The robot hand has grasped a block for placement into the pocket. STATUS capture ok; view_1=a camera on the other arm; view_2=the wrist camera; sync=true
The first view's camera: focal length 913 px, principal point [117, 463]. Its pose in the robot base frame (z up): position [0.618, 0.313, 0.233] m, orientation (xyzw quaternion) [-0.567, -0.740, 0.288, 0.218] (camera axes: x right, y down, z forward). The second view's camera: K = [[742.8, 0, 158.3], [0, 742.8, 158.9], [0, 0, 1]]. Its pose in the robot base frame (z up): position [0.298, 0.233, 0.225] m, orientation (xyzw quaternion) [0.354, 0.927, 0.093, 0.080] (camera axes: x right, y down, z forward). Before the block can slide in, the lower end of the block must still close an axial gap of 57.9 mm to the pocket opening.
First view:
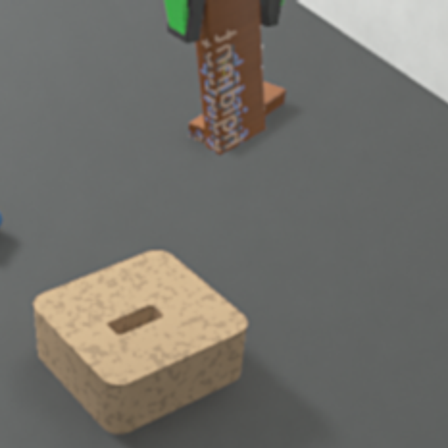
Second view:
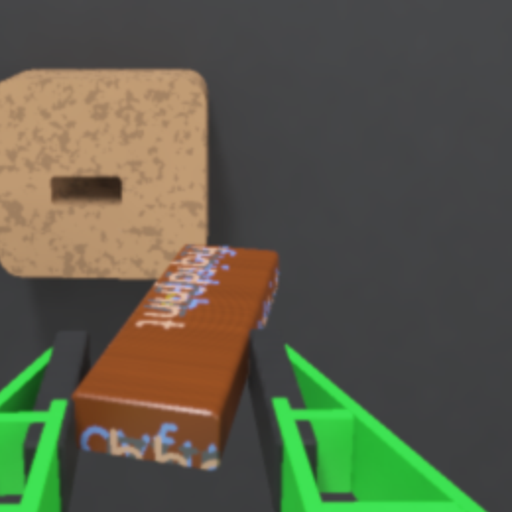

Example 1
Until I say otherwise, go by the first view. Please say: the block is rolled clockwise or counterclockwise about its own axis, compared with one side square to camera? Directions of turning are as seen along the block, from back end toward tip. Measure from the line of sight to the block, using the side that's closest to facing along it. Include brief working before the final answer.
Across its tip, its midline runs from [212, 151] to [259, 124]
Square to the camera, that would run from [206, 141] to [266, 133]
So it's rolled about 36° counterclockwise
So: Counterclockwise

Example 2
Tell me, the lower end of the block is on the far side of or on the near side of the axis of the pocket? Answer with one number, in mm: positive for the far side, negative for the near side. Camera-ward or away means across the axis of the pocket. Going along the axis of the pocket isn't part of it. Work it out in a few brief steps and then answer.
The first view: tip at [236, 137], pocket at [135, 319]
The second view: tip at [229, 265], pocket at [86, 191]
Let g be the gap along the axis, d the offset away from the first view's camera, and s the offset to the right in the first view
s ≈ 31.1 mm
In the first view it looks 59.7 mm out along the axis: 0.78 g + 0.63 d - 0.04 s = 59.7
In the second view it looks -3.0 mm out along the axis: 0.32 g - 0.94 d + 0.07 s = -3.0
Solving: g = 57.8 mm, d = 25.2 mm
So: 25.2

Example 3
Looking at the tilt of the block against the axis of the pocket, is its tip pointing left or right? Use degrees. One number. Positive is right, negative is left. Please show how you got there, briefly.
Tip at [236, 137]
30 mm back along its center line: [229, 52]
If it were straight, that would be at [245, 46]
The difference has a component of 15.5 px left
At about 3.28 px/mm, that's 15.5 / 3.28 = 4.7 mm
Its back end leans asin(4.7 / 30) = 9° that way, so its tip points right
So: 9

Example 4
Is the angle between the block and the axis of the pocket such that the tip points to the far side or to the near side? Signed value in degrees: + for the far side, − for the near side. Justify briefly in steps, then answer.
If it were straight, the block would be seen about 62° from end-on
It's seen about 56° from end-on
Its back end leans 62 - 56 = 6° to the near side, so its tip points to the far side
So: 6

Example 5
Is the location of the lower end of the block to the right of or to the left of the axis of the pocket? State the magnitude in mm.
Right, 31.1 mm

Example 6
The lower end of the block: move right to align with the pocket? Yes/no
No
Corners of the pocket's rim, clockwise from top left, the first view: [104, 323], [151, 303], [165, 316], [118, 336]
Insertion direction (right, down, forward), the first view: [0.00, 0.67, 0.74]
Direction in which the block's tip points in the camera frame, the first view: [0.17, 0.59, 0.79]
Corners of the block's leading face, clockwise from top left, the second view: [182, 243], [278, 250], [277, 289], [182, 280]
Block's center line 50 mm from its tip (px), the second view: [165, 388]
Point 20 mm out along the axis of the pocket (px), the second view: [72, 211]
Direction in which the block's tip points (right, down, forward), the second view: [0.27, -0.21, 0.94]
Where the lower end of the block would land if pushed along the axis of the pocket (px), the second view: [227, 189]
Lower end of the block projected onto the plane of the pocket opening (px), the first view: [221, 281]

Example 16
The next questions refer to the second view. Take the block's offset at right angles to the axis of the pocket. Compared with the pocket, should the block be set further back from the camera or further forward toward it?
Further back

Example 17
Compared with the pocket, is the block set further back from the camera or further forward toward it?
Further forward
